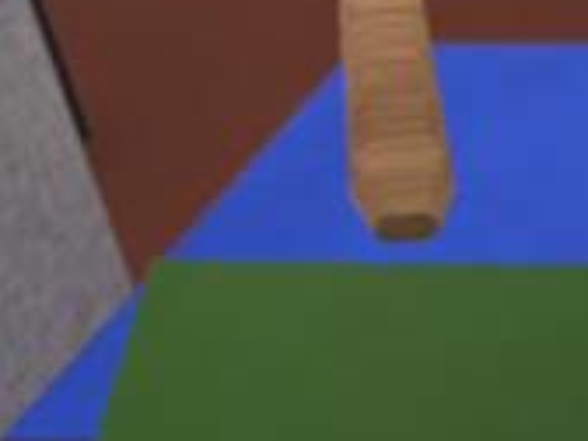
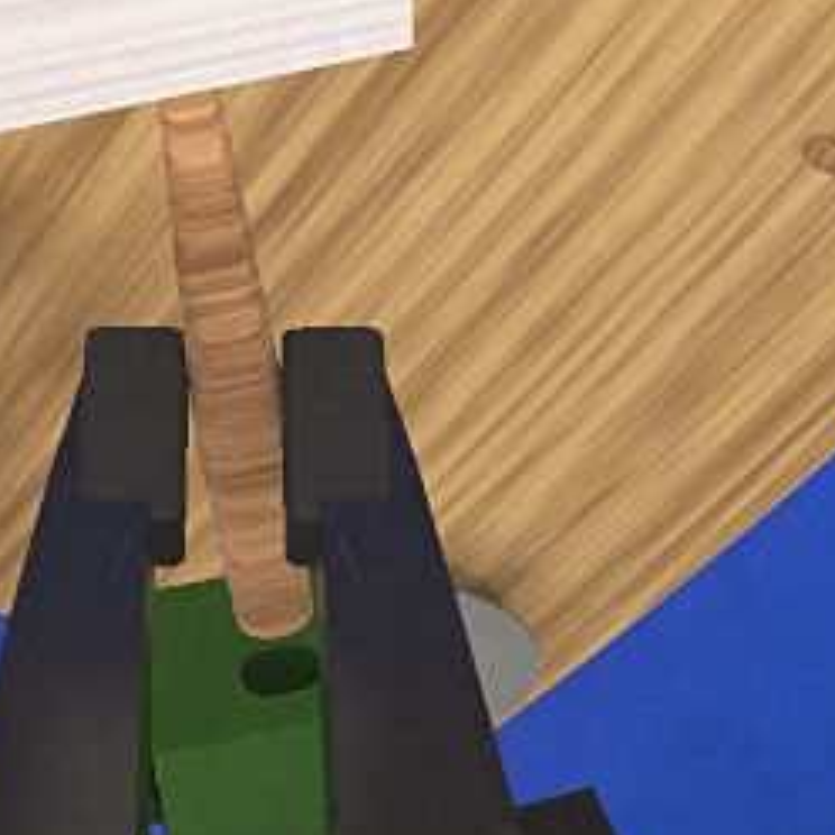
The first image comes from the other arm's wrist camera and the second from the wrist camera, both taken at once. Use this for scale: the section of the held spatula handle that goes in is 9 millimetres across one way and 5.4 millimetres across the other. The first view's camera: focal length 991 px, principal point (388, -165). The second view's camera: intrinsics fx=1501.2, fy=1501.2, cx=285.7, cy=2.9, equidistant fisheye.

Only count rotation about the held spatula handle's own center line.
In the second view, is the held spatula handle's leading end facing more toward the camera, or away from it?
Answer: away
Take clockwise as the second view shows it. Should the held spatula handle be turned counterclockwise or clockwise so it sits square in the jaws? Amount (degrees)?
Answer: 12° clockwise
